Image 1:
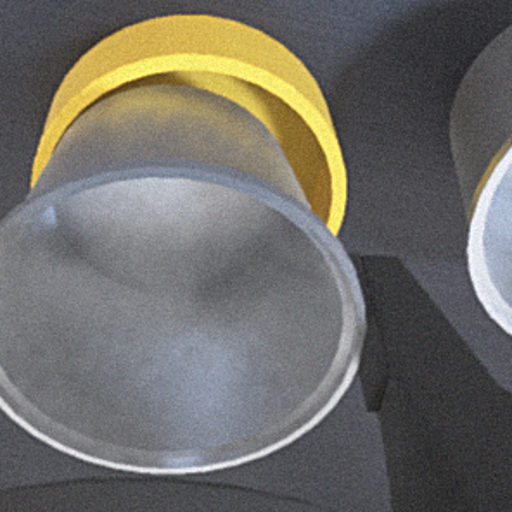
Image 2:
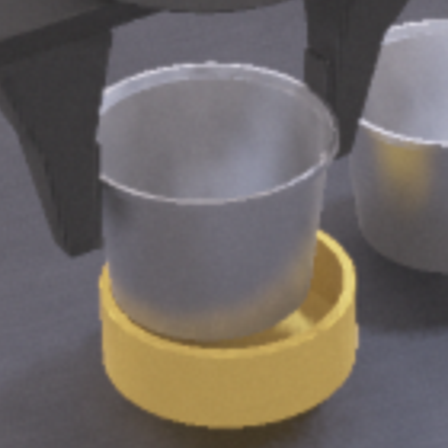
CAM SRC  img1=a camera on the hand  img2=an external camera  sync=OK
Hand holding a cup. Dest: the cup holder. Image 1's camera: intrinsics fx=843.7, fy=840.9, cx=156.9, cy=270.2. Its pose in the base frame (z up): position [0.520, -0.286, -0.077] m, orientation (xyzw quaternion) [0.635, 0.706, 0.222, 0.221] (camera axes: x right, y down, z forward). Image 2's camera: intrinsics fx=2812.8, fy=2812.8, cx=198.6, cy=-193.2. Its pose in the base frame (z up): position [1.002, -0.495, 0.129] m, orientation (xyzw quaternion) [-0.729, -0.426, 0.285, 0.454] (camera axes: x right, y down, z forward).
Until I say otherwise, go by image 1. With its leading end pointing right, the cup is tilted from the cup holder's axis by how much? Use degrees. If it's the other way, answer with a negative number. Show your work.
Leading end at [168, 198]
30 mm back along its center line: [163, 317]
If it were straight, that would be at [163, 317]
The difference has a component of 0.0 px left
At about 7.57 px/mm, that's 0.0 / 7.57 = 0.0 mm
Its rear end leans asin(0.0 / 30) = 0° that way
Final answer: 0
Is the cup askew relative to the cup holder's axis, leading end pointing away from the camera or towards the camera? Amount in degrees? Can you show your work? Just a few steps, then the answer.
If it were straight, the cup would be seen about 32° from end-on
It's seen about 32° from end-on
Its rear end leans 32 - 32 = 0°
Final answer: 0°
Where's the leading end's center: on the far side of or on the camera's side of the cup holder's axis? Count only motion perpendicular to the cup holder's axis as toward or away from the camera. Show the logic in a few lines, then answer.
Image 1: leading end at [168, 198], cup holder at [187, 204]
Image 2: leading end at [211, 281], cup holder at [227, 279]
Let g be the gap along the axis, d the offset away from image 1's camera, and s the offset to the right in image 1
s ≈ -3.1 mm
In image 1 it looks -1.0 mm out along the axis: 0.53 g + 0.85 d + 0.02 s = -1.0
In image 2 it looks -0.3 mm out along the axis: 0.82 g - 0.48 d + 0.31 s = -0.3
Solving: g = 0.1 mm, d = -1.2 mm
Final answer: Camera's side
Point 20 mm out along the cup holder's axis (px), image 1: [187, 278]
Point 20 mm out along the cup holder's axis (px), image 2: [224, 193]
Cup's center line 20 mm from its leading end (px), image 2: [208, 195]
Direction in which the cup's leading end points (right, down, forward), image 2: [0.03, 0.90, 0.43]
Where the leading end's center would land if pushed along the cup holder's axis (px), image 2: [211, 281]
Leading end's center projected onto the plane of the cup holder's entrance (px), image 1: [168, 198]
